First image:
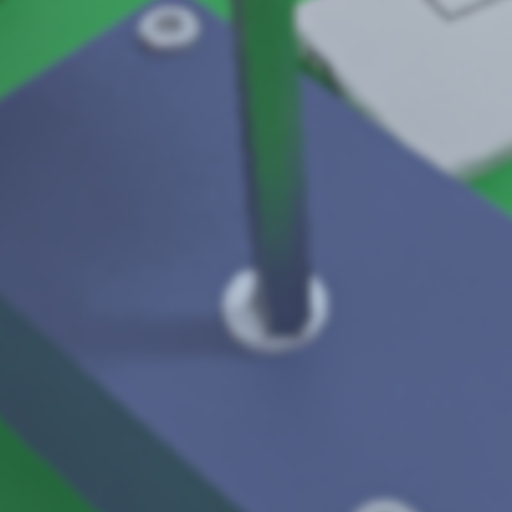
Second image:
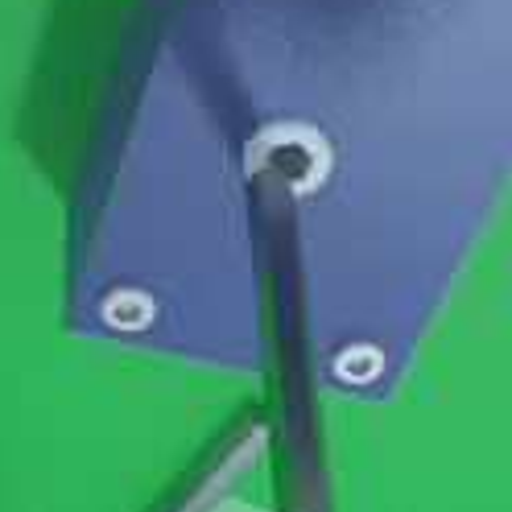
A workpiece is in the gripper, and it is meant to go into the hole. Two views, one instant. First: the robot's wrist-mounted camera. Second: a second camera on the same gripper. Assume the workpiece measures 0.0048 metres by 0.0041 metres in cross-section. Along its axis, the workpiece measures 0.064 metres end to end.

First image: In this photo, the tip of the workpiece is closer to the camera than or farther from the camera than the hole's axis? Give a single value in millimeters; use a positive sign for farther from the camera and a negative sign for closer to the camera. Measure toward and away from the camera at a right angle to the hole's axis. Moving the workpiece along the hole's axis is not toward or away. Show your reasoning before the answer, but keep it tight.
The first image: tip at (285, 319), hole at (274, 300)
The second image: tip at (268, 185), hole at (288, 163)
Let g be the gap along the axis, d the offset away from the first image's camera, and s the offset to the right in the first image
s ≈ 0.8 mm
In the first image it looks -1.6 mm out along the axis: 0.64 g + 0.77 d = -1.6
In the second image it looks 1.9 mm out along the axis: 0.57 g - 0.31 d + 0.76 s = 1.9
Solving: g = 0.8 mm, d = -2.7 mm
Final answer: -2.7

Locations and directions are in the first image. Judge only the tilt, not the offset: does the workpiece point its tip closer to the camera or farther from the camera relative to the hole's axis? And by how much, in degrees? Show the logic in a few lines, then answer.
Tip at (285, 319)
30 mm back along its center line: (266, 53)
If it were straight, that would be at (268, 53)
The difference has a component of 0.5 px closer to the camera
At about 9.46 px/mm, that's 0.5 / 9.46 = 0.1 mm
Its rear end leans asin(0.1 / 30) = 0° that way
Final answer: 0°
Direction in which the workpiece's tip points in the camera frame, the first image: [0.05, 0.78, 0.63]
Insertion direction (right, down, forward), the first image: [0.04, 0.78, 0.62]
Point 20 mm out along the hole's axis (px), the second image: (306, 295)
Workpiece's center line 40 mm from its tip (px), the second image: (301, 480)
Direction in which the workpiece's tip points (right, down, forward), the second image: [-0.10, -0.73, 0.68]
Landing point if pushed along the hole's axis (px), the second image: (268, 181)
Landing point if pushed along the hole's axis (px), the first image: (285, 325)

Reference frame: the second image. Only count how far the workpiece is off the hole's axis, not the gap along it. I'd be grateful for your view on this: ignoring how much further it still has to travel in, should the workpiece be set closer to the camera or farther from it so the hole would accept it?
closer

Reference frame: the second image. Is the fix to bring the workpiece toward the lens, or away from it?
Toward the lens, 1.8 mm.

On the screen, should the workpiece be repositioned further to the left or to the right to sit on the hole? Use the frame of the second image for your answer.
It should be repositioned further to the right.

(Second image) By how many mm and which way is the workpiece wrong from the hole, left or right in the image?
2.2 mm left
